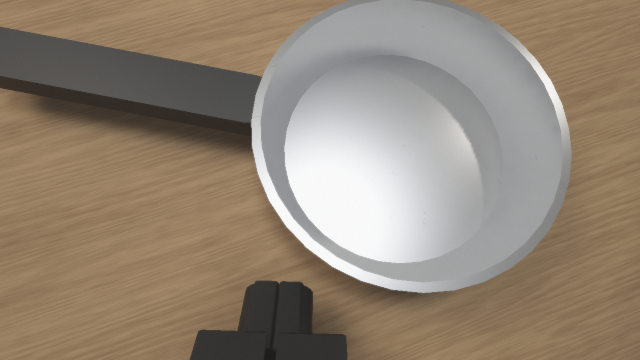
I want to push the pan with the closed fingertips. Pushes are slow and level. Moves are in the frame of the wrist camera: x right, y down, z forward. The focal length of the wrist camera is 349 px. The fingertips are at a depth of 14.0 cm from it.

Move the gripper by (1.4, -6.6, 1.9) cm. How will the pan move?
It slides, and turns clockwise by about 15° (seen from above).
